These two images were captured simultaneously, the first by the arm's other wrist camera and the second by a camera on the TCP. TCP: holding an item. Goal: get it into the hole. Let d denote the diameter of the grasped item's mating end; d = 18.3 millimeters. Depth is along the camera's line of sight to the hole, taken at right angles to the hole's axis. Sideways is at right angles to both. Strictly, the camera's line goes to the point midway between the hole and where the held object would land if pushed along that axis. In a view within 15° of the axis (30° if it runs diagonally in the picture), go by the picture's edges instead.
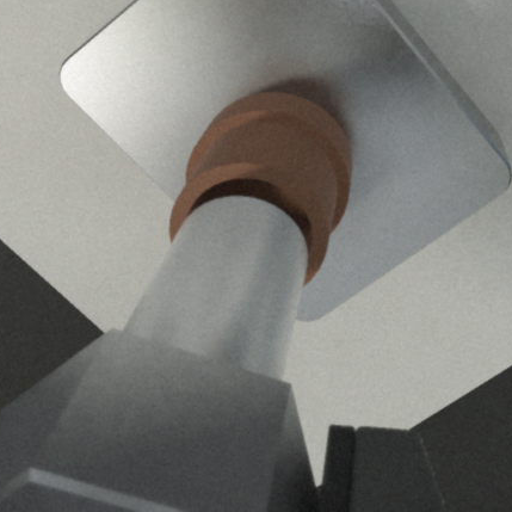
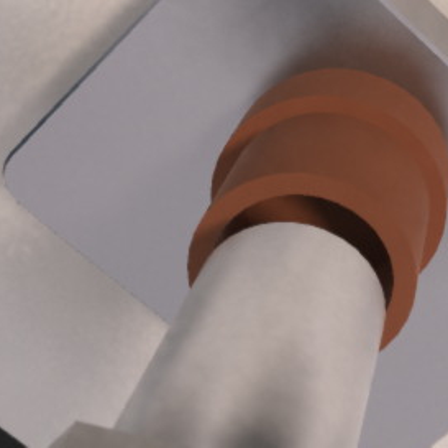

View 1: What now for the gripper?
It's lined up and straight, so push it straight in.

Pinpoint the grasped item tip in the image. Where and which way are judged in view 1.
(241, 255)

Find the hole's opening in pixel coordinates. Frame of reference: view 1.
(248, 235)

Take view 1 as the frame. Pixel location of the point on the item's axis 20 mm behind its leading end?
(204, 354)

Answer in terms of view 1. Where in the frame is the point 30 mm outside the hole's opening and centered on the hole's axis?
(191, 384)

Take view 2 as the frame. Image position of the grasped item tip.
(290, 307)

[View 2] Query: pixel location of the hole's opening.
(302, 277)

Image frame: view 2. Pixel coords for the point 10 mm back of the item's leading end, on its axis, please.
(265, 372)

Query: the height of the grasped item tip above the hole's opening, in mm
5.3

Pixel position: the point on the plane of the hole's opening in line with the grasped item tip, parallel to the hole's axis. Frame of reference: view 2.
(301, 277)

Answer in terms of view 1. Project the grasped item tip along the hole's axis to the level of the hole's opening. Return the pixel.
(249, 235)
